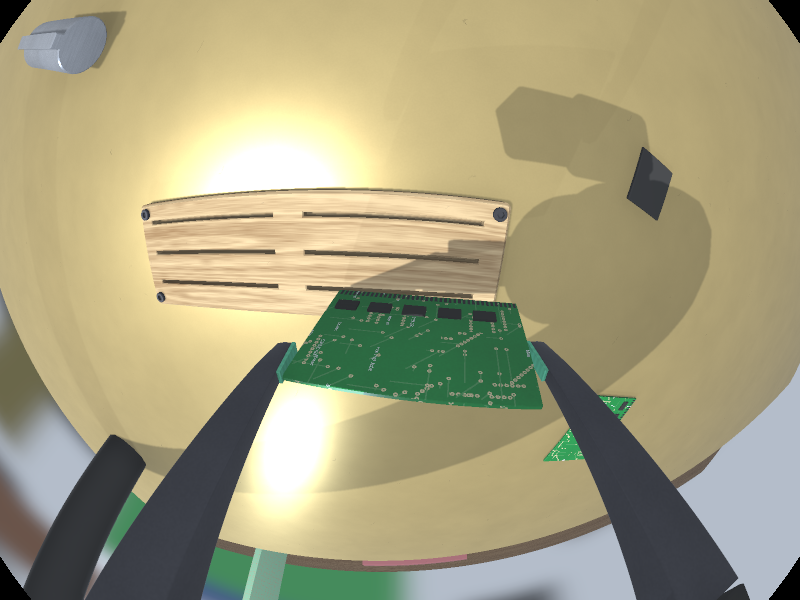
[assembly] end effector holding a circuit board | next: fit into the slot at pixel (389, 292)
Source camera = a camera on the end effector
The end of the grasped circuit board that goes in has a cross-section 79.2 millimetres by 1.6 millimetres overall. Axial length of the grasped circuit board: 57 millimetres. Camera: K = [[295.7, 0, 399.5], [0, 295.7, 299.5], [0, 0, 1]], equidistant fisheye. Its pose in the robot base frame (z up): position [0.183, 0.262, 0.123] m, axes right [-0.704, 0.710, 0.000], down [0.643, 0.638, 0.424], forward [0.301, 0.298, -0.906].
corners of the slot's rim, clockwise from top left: (308, 286), (471, 294), (470, 298), (309, 290)
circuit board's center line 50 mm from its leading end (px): (410, 381)
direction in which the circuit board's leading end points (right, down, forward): [0.17, -0.51, 0.85]
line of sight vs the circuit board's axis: 31°
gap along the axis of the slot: 9.3 mm
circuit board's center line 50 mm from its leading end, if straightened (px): (439, 370)
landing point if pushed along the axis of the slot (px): (424, 289)
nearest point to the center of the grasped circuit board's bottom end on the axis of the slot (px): (388, 300)
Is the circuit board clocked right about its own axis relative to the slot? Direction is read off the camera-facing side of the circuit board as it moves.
no
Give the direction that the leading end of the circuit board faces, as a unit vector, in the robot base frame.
[-0.19, 0.05, -0.98]
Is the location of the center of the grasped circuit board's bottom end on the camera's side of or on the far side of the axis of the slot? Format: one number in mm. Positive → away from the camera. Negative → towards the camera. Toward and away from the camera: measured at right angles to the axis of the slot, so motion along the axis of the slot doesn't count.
-0.4
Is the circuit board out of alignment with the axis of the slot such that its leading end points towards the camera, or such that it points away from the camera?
towards
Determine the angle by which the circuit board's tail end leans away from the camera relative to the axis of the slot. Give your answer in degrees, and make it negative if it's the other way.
5
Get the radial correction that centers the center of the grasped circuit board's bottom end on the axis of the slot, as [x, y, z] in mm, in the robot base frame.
[12.5, -10.6, 0.0]
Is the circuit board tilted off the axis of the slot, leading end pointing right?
yes
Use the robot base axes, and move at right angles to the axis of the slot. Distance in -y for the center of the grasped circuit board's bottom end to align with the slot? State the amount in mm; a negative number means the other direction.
10.6
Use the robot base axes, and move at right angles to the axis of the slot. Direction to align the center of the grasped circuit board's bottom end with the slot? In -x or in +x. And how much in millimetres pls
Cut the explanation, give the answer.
+x, 12.5 mm
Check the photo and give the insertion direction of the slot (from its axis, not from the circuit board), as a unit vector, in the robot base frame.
[0.00, 0.00, -1.00]
